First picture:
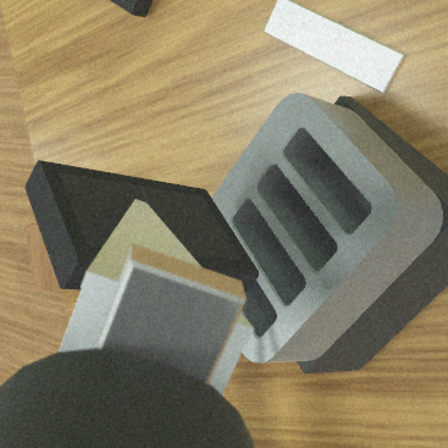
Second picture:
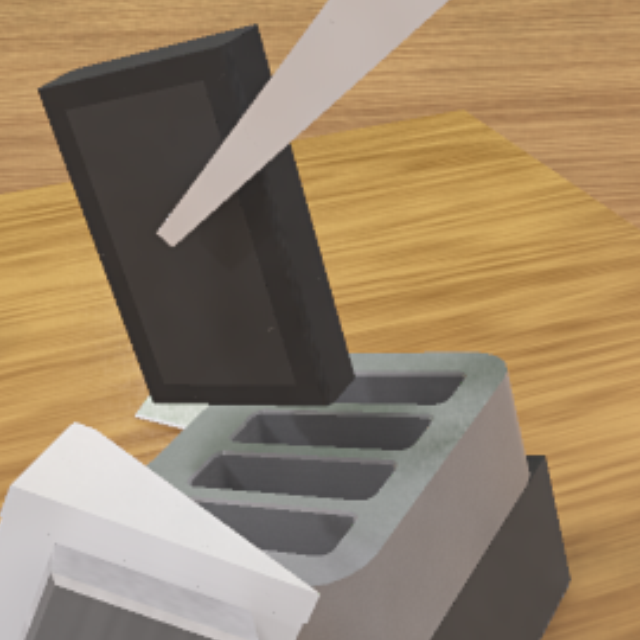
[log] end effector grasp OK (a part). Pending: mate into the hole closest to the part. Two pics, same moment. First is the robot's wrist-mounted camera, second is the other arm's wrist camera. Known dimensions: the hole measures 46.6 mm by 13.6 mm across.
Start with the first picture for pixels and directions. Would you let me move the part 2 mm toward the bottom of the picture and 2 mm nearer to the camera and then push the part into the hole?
Yes. It's already straight, so go ahead.
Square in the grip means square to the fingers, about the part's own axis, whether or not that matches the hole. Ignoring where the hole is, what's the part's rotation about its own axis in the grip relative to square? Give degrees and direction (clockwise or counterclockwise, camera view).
17° clockwise
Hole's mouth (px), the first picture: [265, 249]
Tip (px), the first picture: [222, 239]
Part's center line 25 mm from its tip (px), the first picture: [168, 233]
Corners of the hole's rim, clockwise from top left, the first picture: [247, 196], [307, 283], [285, 307], [229, 219]
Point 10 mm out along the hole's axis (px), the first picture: [247, 247]
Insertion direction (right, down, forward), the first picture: [0.79, 0.14, 0.60]
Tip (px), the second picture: [249, 390]
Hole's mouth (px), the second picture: [286, 473]
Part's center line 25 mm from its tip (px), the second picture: [214, 283]
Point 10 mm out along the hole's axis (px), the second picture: [274, 434]
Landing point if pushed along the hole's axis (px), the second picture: [276, 473]
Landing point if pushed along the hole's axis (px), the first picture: [261, 244]
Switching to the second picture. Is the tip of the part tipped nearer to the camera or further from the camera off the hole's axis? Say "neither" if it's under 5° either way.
neither
